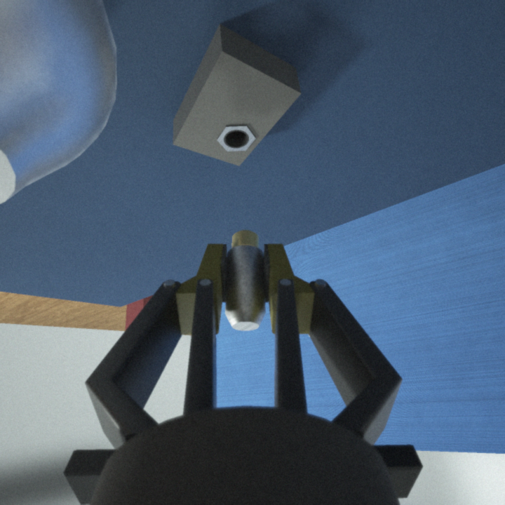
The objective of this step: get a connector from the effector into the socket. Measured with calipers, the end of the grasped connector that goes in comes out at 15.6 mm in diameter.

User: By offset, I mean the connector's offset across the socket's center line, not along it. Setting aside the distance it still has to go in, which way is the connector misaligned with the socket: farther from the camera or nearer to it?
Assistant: Nearer

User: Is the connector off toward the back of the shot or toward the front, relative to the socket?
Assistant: Toward the front

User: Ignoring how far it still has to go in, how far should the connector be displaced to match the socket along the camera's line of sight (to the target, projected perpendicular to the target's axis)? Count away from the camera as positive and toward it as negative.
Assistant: +8.3 mm

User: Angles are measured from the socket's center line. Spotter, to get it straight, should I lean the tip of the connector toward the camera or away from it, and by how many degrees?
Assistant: Toward the camera, 9.8°

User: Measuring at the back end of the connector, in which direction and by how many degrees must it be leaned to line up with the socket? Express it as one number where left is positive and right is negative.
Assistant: -4.4°
